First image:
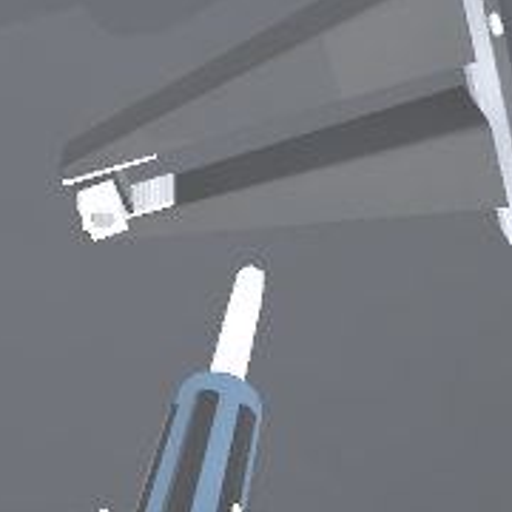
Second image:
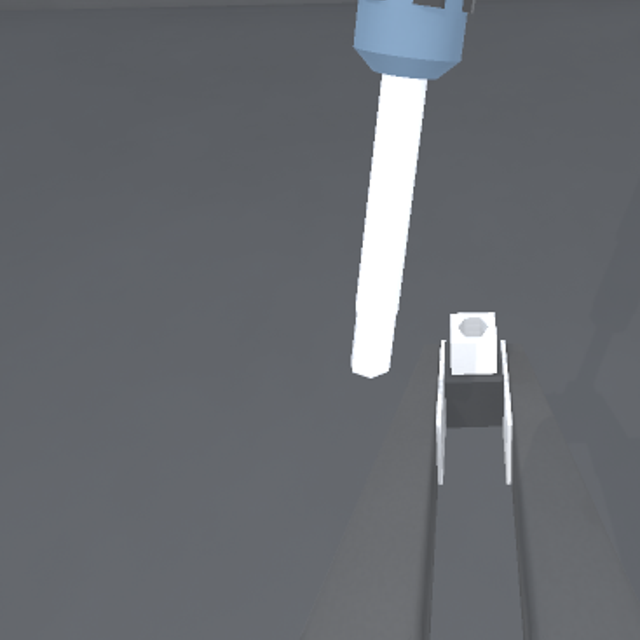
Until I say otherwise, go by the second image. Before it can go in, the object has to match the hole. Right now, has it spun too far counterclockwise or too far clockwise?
clockwise

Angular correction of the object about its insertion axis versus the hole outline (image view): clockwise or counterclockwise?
counterclockwise

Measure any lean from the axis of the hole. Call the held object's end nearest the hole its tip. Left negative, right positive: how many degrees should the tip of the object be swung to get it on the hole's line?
10°

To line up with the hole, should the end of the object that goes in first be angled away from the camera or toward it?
away

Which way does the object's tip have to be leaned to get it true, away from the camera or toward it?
Away

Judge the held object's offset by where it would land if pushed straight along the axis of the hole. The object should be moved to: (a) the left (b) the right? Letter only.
b

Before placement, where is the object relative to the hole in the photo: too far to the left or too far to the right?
It's too far to the left.

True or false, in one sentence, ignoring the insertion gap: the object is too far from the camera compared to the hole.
False, it is not too far from the camera.

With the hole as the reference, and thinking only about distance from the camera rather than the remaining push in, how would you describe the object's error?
Closer to the camera than the target
